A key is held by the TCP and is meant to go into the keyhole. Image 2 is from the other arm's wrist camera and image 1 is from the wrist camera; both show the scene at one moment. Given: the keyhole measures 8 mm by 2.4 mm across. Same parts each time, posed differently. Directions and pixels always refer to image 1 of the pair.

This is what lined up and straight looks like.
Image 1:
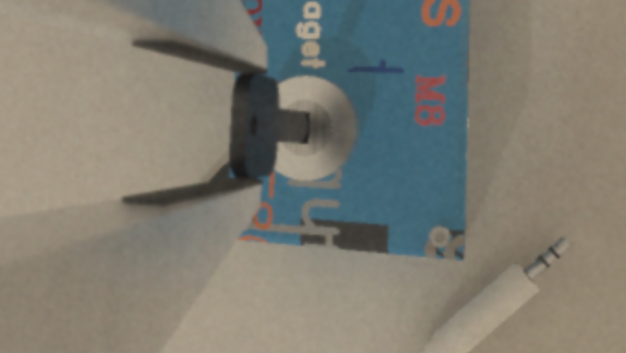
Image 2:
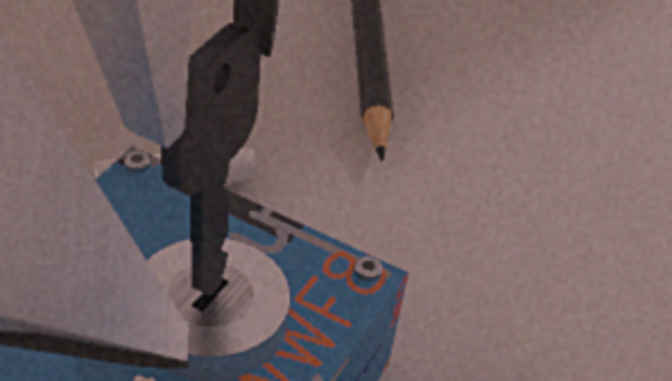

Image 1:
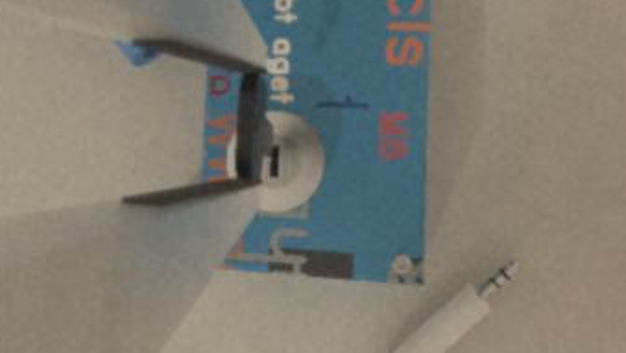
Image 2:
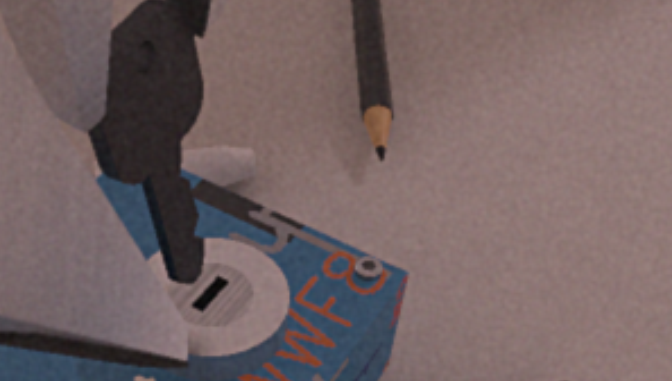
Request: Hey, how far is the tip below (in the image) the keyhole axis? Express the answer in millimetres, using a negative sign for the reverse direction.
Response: -5
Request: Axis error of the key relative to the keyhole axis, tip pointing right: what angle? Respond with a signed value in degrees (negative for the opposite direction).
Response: -7
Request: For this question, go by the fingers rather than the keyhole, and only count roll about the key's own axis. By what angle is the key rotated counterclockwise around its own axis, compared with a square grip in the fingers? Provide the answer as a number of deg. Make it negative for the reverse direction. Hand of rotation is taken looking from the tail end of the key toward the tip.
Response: 0

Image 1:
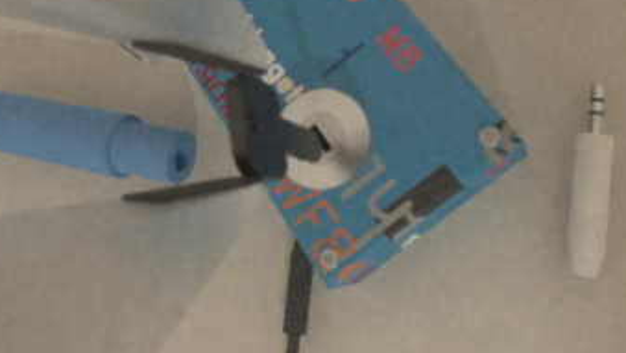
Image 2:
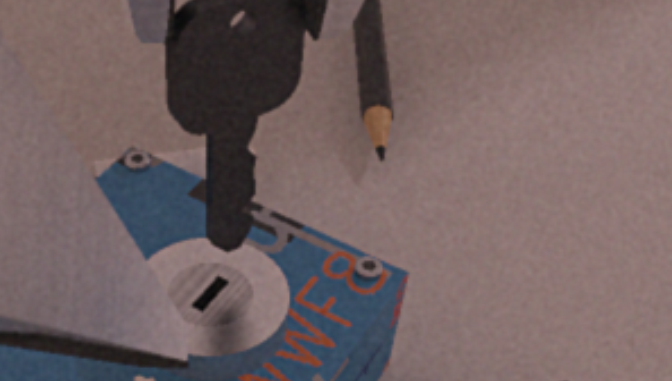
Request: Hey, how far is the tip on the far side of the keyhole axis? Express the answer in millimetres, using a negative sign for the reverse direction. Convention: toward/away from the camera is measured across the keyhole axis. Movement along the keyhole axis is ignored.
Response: -3
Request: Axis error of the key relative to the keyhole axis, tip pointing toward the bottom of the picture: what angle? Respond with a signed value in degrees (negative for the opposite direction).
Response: 0
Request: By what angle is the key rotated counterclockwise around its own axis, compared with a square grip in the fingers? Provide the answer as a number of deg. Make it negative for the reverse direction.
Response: 14
